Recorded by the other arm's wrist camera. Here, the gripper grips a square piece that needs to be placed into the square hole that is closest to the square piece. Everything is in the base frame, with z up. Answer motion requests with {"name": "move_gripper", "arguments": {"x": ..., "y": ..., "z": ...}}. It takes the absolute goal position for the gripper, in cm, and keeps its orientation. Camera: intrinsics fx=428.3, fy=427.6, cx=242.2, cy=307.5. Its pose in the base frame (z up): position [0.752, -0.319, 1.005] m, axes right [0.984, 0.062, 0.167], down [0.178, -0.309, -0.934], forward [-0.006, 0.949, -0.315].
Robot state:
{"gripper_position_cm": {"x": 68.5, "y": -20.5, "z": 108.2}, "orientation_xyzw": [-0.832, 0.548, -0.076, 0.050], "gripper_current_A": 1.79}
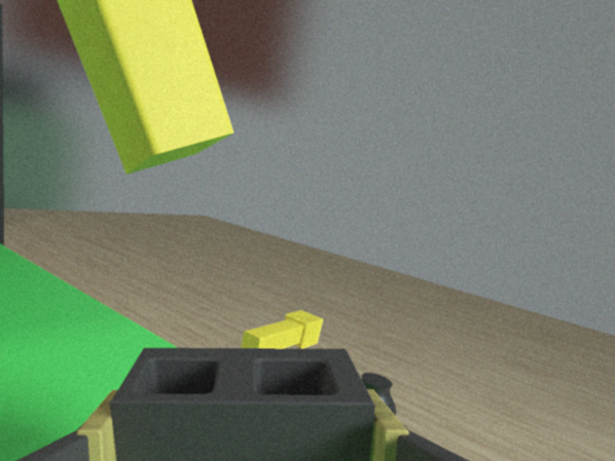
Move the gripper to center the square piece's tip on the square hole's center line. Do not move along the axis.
{"name": "move_gripper", "arguments": {"x": 67.9, "y": -19.3, "z": 108.1}}

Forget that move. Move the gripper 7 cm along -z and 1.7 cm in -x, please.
{"name": "move_gripper", "arguments": {"x": 66.8, "y": -20.5, "z": 101.2}}
